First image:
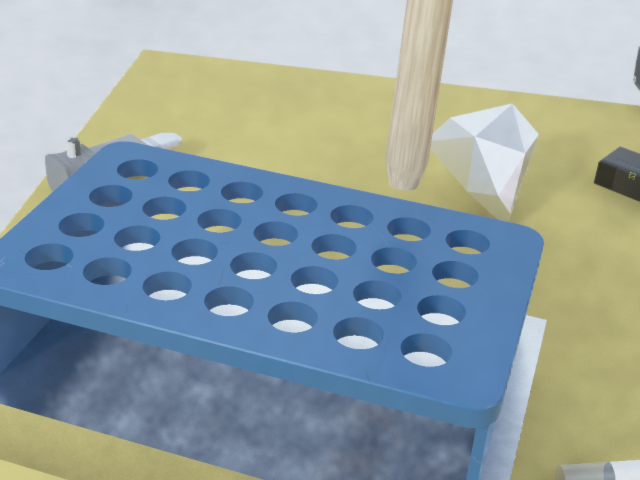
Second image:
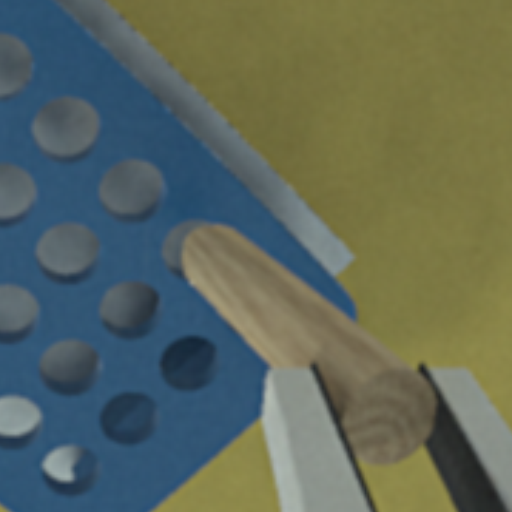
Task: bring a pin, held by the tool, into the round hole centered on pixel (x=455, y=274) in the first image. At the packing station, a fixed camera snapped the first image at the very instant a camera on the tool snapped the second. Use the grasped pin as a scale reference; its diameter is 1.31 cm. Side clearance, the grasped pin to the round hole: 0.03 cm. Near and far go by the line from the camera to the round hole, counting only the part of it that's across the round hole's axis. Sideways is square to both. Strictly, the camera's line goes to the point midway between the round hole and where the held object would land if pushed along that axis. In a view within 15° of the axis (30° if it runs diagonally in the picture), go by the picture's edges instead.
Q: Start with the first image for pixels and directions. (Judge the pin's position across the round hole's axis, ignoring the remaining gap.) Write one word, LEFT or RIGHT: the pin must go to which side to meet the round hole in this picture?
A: RIGHT
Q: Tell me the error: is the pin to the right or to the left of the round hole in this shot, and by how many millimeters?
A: To the left, 19 millimeters
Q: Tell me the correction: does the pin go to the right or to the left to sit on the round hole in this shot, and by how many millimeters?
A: To the right, 19 millimeters
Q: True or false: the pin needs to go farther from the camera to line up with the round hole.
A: False
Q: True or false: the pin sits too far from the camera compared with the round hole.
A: True
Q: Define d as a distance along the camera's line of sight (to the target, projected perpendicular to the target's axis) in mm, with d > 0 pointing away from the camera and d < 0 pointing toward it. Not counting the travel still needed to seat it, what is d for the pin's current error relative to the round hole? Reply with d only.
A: 25
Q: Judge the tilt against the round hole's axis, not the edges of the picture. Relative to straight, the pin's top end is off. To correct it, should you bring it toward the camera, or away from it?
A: toward
